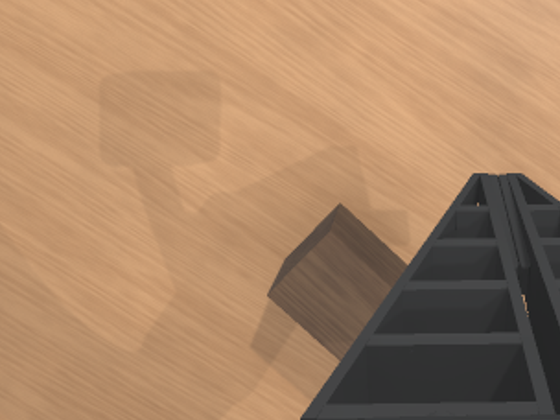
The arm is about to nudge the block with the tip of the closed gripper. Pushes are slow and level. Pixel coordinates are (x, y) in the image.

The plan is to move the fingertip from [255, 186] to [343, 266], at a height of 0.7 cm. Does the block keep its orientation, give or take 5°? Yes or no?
Yes
